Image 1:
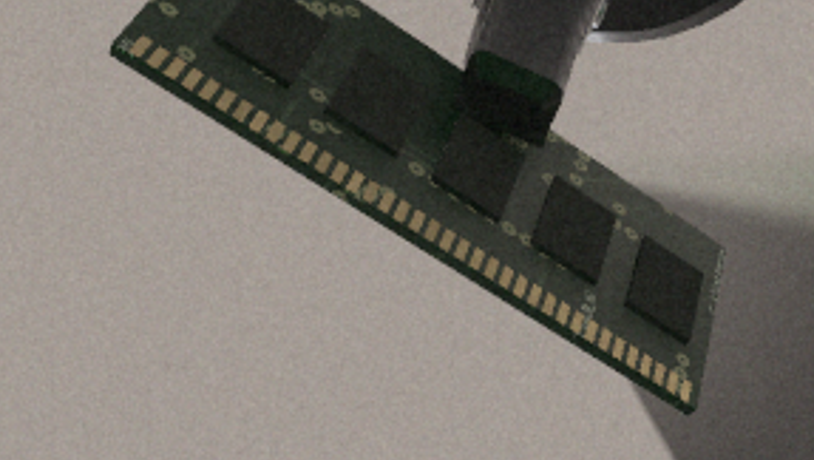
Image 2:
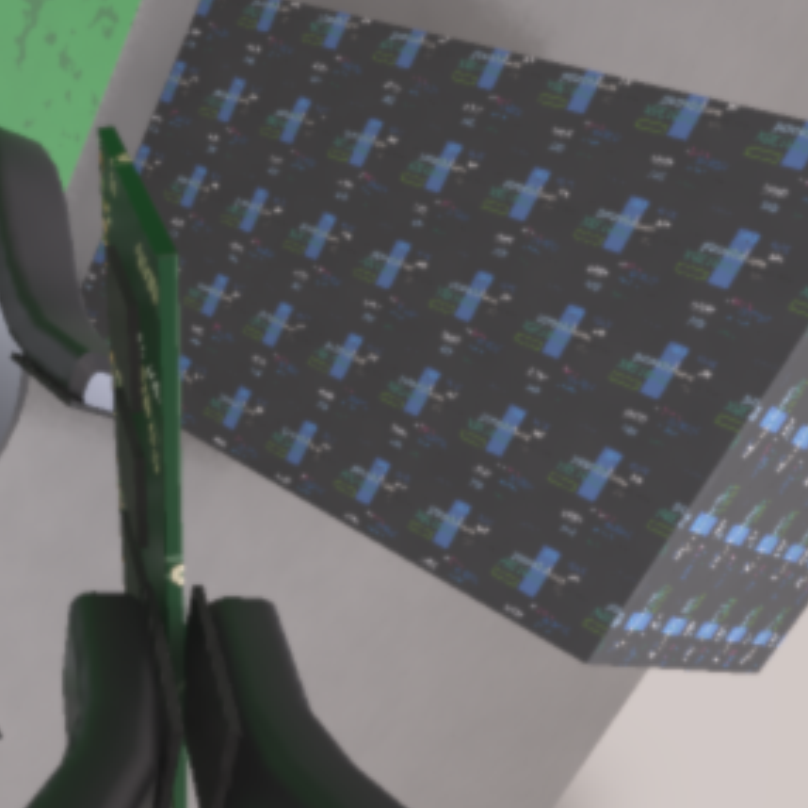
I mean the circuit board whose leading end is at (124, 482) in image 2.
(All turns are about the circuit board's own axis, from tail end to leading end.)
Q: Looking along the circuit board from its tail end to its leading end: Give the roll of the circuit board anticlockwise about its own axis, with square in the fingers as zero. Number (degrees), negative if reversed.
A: 9

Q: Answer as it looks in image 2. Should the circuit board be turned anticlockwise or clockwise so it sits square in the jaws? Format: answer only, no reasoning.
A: Clockwise

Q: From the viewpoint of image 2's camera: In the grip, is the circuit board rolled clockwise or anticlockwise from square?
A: Anticlockwise

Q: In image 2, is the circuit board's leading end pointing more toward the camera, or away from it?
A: Away

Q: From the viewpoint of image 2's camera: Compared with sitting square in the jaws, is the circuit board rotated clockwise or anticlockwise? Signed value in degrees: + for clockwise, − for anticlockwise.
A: -9

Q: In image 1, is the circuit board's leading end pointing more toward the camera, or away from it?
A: Toward
